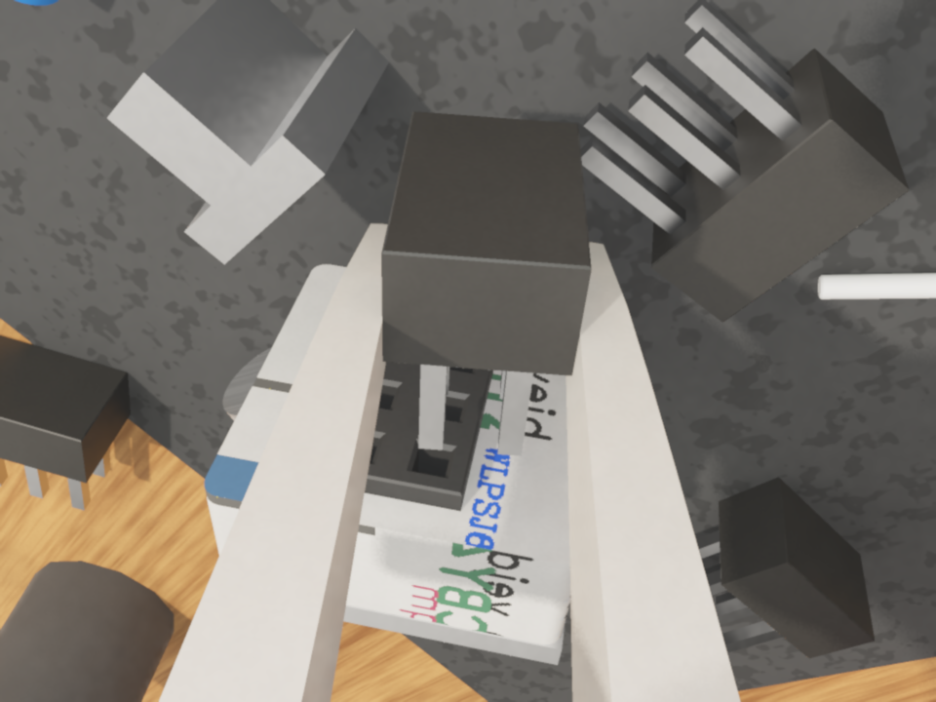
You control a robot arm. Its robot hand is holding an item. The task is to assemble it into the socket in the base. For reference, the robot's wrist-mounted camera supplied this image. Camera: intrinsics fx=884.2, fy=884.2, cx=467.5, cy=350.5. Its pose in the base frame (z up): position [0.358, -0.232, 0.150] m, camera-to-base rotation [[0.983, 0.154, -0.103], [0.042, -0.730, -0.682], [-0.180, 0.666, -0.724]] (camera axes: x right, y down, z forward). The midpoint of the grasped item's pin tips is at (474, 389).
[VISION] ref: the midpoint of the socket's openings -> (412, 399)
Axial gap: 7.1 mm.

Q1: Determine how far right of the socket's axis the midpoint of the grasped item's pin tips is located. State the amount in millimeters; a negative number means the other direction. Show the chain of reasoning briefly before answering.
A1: Leading end at (474, 389), socket at (412, 399)
Gap along the axis ≈ 7.1 mm
Pushed straight in, it lands at (471, 418)
Its miss has a component of 60.0 px right
Scale that way ≈ 5.89 px/mm
Offset = 60.0 / 5.89 = 10.2 mm
Answer: 10.2
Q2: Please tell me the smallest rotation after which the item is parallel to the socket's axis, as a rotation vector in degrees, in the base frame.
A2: [2, 0, -1]
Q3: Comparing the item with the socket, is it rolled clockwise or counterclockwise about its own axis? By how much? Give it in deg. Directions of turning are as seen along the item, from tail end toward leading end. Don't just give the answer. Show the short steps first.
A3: Across its leading end, its midline runs from (426, 385) to (522, 392)
Matched to the socket, that would run from (427, 381) to (521, 397)
So it's rolled about 7° counterclockwise
Answer: counterclockwise, 7°
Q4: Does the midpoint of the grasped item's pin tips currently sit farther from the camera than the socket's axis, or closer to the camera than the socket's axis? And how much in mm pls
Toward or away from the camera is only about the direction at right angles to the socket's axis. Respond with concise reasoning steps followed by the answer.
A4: Leading end at (474, 389), socket at (412, 399)
Gap along the axis ≈ 7.1 mm
Pushed straight in, it lands at (471, 418)
Its miss has a component of 15.5 px closer to the camera
Scale that way ≈ 4.32 px/mm
Offset = 15.5 / 4.32 = 3.6 mm
Answer: closer, 3.6 mm
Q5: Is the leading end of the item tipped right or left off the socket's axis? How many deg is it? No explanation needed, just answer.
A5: right, 1°
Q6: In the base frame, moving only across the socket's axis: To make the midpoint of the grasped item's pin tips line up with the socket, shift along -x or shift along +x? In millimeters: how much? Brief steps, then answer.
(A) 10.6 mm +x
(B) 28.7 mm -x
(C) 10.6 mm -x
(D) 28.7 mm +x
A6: Move right ≈ -10.2 mm, along [0.99, -0.02, -0.15]
Move farther from the camera ≈ 3.6 mm, along [-0.15, 0.00, -0.99]
x: -10.2 × 0.99 + 3.6 × -0.15 = -10.6 mm
Answer: C
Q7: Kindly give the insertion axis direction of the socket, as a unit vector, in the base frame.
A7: [-0.03, -1.00, 0.00]
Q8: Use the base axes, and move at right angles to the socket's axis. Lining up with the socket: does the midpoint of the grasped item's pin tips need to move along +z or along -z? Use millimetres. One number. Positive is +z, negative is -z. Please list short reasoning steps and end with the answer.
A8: Move right ≈ -10.2 mm, along [0.99, -0.02, -0.15]
Move farther from the camera ≈ 3.6 mm, along [-0.15, 0.00, -0.99]
z: -10.2 × -0.15 + 3.6 × -0.99 = -2.0 mm
Answer: -2.0
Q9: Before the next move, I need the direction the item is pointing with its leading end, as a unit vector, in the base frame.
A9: [-0.01, -1.00, 0.03]
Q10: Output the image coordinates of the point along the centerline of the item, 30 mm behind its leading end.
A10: (486, 235)
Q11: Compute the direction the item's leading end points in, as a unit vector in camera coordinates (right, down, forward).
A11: [-0.05, 0.75, 0.66]
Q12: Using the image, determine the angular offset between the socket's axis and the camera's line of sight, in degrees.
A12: 43°
